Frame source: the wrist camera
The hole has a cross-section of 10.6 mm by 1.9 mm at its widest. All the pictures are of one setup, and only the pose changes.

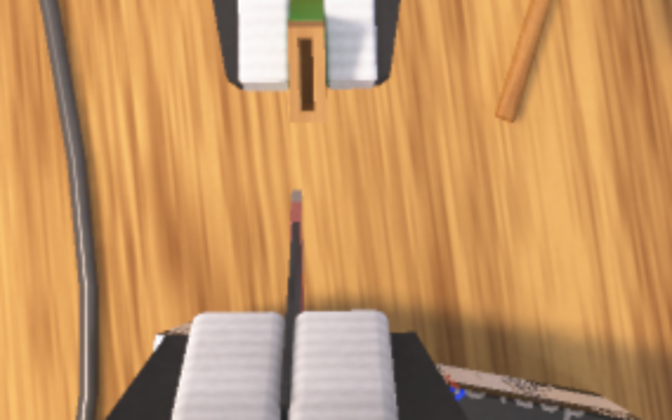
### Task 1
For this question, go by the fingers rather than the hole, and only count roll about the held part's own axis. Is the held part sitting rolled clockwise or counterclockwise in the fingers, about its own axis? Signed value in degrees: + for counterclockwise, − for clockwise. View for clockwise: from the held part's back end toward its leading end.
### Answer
0.0

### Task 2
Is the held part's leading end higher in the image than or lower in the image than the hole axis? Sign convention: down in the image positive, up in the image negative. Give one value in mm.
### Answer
0

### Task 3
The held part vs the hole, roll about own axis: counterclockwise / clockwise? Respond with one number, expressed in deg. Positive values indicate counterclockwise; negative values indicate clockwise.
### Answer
0.0

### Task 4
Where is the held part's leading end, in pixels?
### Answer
(298, 236)

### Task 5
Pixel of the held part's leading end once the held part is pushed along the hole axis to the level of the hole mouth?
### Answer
(307, 75)

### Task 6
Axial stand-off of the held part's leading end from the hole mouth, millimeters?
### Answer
Hard to tell from nearly end-on: probably 49 to 73 mm. A side view would settle it.

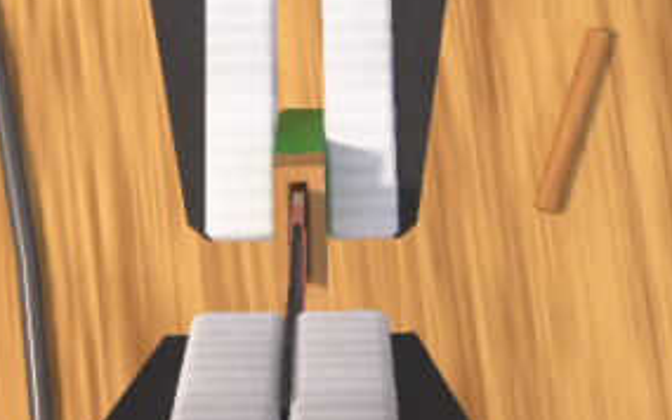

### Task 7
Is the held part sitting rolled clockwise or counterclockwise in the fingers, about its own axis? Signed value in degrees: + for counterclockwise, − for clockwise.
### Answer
0.0

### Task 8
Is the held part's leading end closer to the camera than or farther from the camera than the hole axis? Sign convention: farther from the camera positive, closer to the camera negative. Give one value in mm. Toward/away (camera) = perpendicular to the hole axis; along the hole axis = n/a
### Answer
0

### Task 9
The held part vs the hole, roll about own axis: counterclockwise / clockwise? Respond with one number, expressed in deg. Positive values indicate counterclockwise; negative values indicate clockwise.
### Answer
0.0

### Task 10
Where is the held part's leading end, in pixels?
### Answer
(299, 238)

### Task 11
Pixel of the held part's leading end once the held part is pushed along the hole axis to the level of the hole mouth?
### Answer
(300, 234)

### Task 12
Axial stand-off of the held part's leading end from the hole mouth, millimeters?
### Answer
1 mm

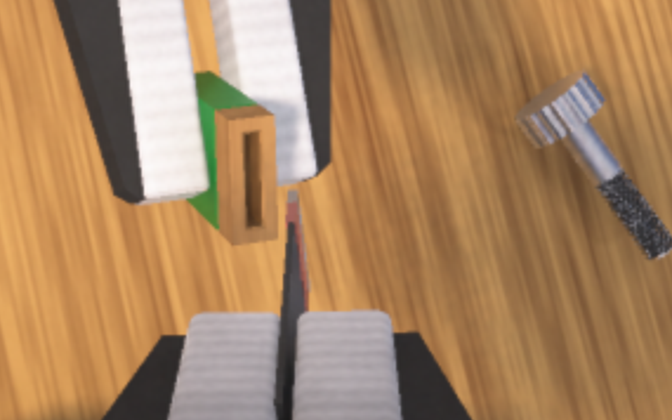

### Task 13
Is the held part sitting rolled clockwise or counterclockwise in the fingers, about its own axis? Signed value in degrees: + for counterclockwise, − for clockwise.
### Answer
5.5

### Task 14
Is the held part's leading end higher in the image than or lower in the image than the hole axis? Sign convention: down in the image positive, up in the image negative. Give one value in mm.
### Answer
2

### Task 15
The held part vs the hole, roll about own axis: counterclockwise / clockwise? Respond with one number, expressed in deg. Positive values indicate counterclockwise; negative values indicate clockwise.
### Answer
5.5

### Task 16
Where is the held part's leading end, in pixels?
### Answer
(298, 236)

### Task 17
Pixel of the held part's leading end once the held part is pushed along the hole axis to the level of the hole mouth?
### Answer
(253, 197)

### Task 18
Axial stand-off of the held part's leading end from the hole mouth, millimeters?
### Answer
14 mm
